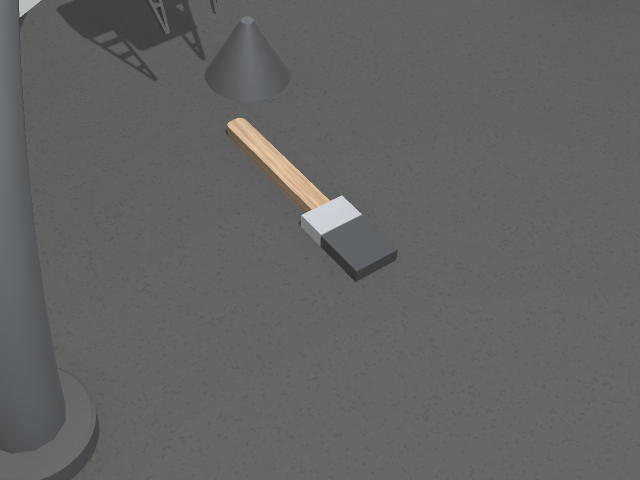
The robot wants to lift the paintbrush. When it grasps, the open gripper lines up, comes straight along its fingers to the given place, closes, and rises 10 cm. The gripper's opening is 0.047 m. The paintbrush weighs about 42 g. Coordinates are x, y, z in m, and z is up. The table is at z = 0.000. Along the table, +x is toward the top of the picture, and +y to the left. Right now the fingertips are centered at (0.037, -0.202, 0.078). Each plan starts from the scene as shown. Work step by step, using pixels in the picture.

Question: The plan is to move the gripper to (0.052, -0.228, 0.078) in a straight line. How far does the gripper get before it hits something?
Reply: Path of the gripper's tip: (191, 22) to (223, 14)
Height above the table: 0.078 m to 0.078 m
Nothing is in the way.
Answer: All the way

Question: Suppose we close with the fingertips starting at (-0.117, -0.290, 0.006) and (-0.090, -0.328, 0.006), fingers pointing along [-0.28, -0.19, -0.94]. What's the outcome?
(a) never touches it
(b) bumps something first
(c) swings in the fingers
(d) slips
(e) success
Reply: Open fingertips: (289, 213) and (337, 191)
Their height above the table: 0.006 m
Way in: clear.
The fingers overlap it by 0.007 m from their tips.
Width at the pads: 0.017 m
Once gripped, the pads press on it head-on.
Weight: about 42 g
Center of mass: (314, 204)
The pads can hold that.
Answer: e

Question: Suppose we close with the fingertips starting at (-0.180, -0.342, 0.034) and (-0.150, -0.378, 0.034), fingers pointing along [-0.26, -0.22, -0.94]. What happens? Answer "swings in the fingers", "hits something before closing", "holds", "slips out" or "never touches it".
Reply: Open fingertips: (359, 249) and (405, 221)
Their height above the table: 0.034 m
Way in: clear.
Between the pads: nothing. They close 0.059 m to the side of it.
Answer: never touches it

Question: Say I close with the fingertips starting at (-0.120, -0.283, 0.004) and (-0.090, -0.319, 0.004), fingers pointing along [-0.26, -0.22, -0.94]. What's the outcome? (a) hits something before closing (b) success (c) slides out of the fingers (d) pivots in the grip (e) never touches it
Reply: Open fingertips: (280, 217) and (325, 193)
Their height above the table: 0.004 m
Way in: clear.
The fingers overlap it by 0.010 m from their tips.
Width at the pads: 0.017 m
Once gripped, the pads press on it head-on.
Weight: about 42 g
Center of mass: (314, 204)
The pads can hold that.
Answer: b

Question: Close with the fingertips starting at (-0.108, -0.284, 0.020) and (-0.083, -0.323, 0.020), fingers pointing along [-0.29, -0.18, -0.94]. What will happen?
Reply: Open fingertips: (282, 193) and (331, 173)
Their height above the table: 0.020 m
Way in: clear.
Between the pads: nothing. They close 0.008 m short of it.
Answer: The fingers miss it, and close on air.

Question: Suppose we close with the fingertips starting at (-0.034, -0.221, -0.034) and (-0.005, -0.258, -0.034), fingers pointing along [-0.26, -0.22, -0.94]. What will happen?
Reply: Open fingertips: (212, 178) and (255, 156)
Their height above the table: -0.034 m
Way in: a finger hits the table at (201, 139).
Answer: A finger hits the table on the way in.

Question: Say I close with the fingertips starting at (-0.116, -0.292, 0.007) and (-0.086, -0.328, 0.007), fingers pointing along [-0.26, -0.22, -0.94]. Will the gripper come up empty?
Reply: Open fingertips: (292, 212) and (337, 188)
Their height above the table: 0.007 m
Way in: clear.
The fingers overlap it by 0.007 m from their tips.
Width at the pads: 0.017 m
Once gripped, the pads press on it head-on.
Weight: about 42 g
Center of mass: (314, 204)
The pads can hold that.
Answer: No.
